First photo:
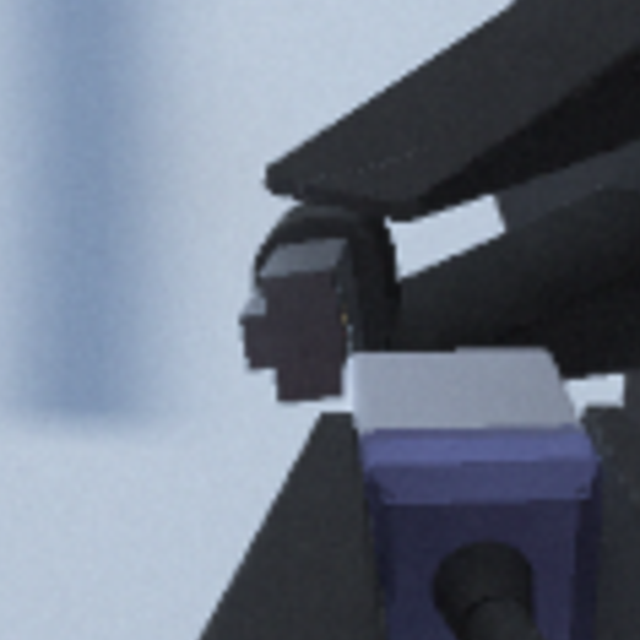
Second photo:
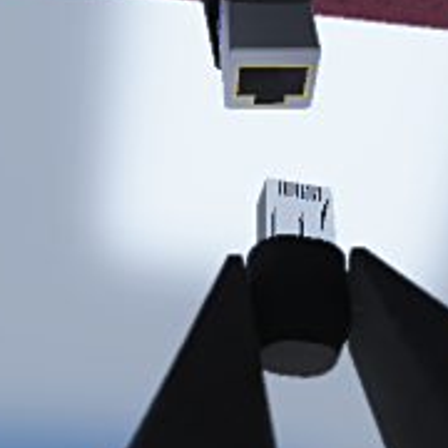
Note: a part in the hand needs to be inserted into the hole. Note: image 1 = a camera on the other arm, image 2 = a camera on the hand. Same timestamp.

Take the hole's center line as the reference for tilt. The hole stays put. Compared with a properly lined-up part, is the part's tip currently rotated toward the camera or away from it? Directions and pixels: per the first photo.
The tip is rotated 7.3° toward the camera.
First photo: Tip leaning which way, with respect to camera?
Toward the camera.
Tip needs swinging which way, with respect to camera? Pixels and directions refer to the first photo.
Away from the camera.
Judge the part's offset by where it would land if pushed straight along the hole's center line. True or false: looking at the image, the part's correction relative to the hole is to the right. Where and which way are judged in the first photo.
True
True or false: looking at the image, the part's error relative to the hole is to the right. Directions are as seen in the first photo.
False
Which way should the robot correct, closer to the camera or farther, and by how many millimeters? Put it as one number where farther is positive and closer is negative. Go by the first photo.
+4.9 mm
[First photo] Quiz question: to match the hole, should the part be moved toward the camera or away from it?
Away from it
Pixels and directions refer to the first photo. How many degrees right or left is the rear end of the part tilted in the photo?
6.1° right.
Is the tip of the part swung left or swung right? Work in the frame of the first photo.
It's swung left.
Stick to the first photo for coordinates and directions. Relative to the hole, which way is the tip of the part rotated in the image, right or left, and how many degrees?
Left, 6.1 degrees
